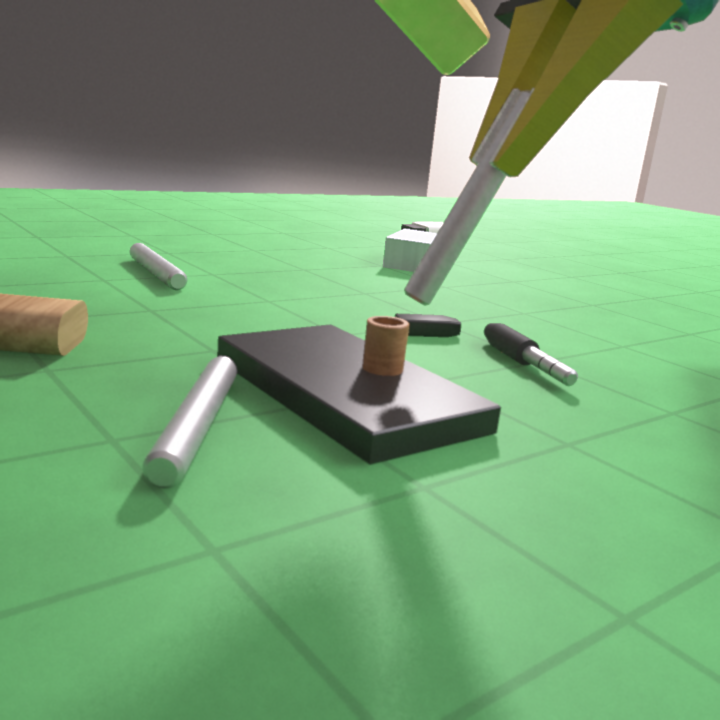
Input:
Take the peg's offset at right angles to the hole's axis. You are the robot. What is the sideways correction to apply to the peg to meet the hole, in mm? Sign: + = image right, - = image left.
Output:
-8 mm
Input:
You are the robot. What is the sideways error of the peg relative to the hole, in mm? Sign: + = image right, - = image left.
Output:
+8 mm
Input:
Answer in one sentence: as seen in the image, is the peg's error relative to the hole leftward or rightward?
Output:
Its error is rightward.
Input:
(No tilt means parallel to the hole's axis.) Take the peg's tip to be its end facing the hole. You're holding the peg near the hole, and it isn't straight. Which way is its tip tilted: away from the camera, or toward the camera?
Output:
toward
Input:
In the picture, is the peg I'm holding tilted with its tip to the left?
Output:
Yes
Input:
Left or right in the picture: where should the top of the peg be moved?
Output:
Left
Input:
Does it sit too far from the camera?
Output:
Yes.
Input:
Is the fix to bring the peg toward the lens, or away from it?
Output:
Toward the lens, 4 mm.
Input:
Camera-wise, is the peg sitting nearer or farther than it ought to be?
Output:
farther
